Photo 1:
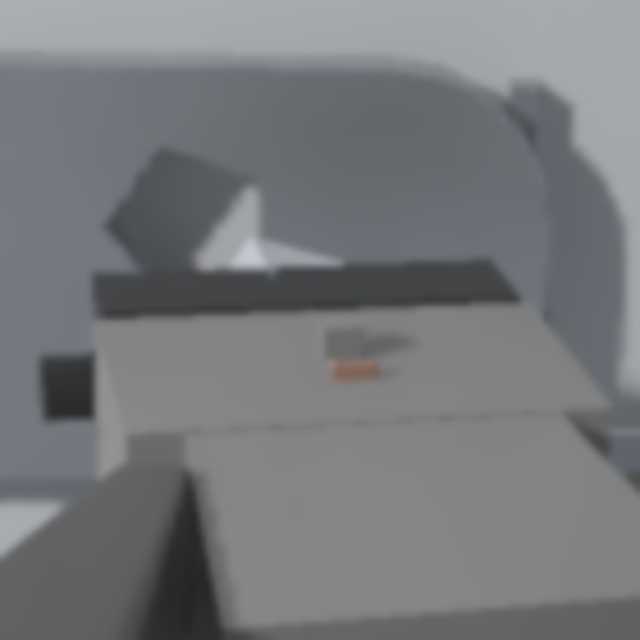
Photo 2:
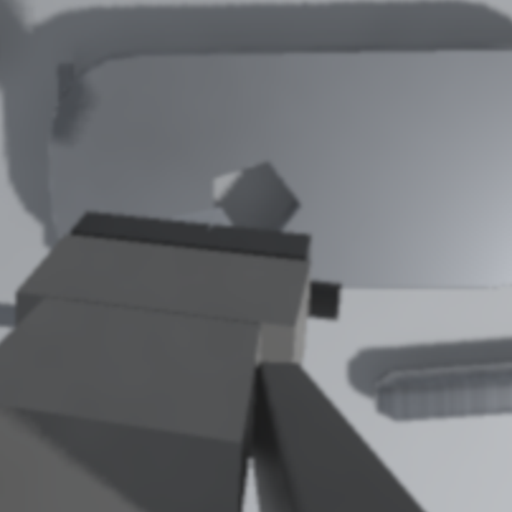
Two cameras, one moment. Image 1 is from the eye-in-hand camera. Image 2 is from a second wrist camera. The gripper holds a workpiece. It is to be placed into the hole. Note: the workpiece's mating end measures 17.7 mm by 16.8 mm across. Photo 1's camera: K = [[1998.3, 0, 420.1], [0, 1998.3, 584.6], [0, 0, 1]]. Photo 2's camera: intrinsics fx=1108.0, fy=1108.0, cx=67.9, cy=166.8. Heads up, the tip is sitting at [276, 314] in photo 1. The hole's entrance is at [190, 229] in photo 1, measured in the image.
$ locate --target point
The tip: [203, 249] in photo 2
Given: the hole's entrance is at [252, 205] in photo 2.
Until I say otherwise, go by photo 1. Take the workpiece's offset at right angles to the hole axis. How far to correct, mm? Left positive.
11.1 mm
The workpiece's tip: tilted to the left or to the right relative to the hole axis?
left
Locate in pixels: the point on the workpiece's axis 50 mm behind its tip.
[383, 529]
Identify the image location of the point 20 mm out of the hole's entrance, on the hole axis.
[173, 290]
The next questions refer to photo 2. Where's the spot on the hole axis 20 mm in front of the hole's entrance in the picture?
[262, 239]
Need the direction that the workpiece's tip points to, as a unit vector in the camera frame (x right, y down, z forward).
[0.29, -0.28, 0.91]
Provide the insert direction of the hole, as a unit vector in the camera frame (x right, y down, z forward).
[0.06, -0.29, 0.95]
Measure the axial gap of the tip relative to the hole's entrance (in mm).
25.8 mm
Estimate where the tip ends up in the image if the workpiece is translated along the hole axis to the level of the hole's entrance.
[197, 204]
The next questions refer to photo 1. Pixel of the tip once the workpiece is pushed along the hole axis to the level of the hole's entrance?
[288, 233]
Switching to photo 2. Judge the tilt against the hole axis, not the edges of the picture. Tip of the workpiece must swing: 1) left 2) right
1
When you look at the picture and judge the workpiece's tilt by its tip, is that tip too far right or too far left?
The tip is too far right.
